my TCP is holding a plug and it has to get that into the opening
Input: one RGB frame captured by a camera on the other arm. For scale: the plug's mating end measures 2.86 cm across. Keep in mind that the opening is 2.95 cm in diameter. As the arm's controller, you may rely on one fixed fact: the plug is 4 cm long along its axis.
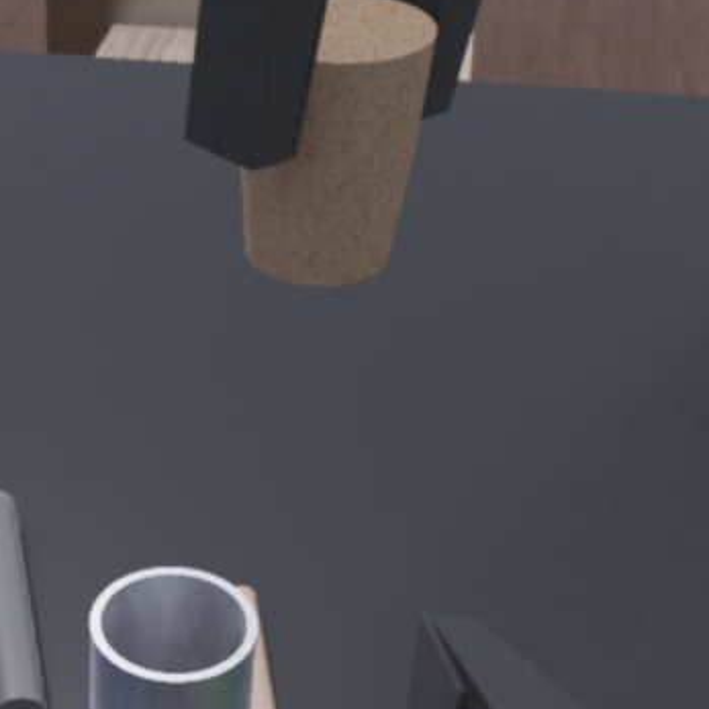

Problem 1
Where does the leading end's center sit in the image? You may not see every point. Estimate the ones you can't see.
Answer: [316, 250]
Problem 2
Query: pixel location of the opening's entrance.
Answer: [173, 622]
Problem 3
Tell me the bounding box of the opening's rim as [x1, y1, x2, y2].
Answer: [99, 573, 247, 674]
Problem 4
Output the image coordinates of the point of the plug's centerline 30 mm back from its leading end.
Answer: [332, 84]
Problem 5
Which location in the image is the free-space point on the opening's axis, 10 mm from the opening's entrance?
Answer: [174, 584]
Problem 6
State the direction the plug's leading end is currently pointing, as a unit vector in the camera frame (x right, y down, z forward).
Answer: [0.03, 0.78, 0.62]
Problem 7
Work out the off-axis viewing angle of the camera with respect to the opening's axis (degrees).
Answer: 47 deg
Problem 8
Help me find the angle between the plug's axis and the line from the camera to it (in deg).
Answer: 62 deg
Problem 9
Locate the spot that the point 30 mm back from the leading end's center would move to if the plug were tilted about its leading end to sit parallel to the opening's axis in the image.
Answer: [332, 84]
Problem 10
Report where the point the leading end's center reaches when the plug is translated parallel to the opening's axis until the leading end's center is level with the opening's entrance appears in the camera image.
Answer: [284, 575]
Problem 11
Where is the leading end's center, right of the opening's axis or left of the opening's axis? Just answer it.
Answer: Right
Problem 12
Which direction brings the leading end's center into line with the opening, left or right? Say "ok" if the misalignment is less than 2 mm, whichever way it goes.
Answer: Left
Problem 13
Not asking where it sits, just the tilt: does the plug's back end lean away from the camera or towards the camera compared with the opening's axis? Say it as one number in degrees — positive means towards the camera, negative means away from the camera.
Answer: 0
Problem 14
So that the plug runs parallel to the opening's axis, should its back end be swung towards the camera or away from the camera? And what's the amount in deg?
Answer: 0 deg
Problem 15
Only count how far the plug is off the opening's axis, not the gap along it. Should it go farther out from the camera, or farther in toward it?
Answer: Farther in toward the camera, 16.7 mm.
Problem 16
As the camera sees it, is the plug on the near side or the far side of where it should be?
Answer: the far side
